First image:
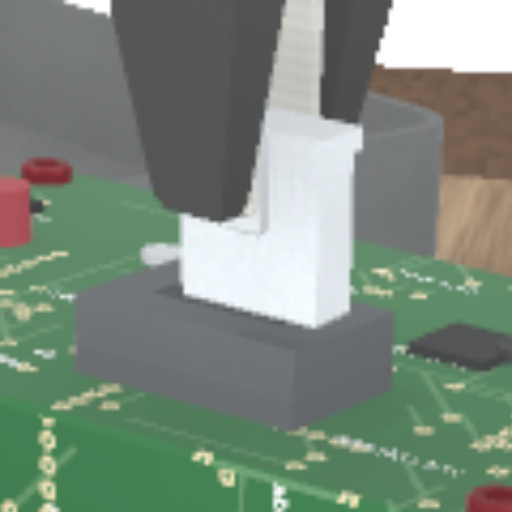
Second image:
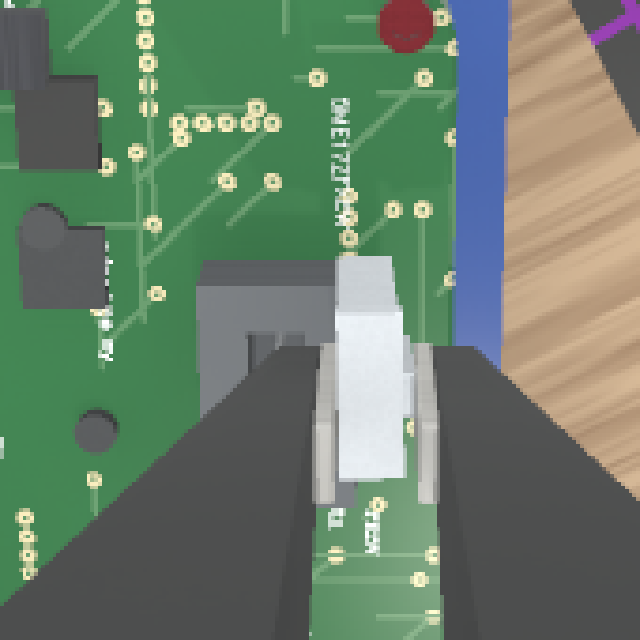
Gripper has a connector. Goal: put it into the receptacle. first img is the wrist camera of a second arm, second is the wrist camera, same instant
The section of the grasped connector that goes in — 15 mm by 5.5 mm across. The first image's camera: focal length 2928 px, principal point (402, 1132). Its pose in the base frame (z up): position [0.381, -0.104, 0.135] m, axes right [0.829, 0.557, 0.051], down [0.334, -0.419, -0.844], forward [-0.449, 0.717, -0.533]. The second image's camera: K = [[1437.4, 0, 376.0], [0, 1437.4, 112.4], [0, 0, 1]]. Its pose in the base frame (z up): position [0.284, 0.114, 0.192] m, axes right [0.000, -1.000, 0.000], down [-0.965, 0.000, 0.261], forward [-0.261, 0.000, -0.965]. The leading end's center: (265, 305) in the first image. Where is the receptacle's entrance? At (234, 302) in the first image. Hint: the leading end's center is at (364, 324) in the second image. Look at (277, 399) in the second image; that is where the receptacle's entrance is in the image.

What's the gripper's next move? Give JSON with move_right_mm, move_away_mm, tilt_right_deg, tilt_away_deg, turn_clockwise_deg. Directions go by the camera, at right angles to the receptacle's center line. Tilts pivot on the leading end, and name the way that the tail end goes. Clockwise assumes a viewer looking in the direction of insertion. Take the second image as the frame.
{"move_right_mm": -8.4, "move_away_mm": 11.3, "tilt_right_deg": -2, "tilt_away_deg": 0, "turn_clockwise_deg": 1}
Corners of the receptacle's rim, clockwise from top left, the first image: (151, 292), (189, 279), (318, 312), (281, 326)
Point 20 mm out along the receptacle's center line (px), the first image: (239, 88)
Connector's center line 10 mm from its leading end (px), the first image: (266, 195)
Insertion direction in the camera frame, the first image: [-0.05, 0.84, 0.53]
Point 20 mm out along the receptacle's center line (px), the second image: (263, 496)
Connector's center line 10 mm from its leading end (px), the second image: (367, 365)
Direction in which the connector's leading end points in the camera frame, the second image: [-0.04, -0.26, 0.97]
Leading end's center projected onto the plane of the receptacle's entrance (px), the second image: (364, 309)
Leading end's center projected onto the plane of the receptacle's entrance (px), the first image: (264, 347)
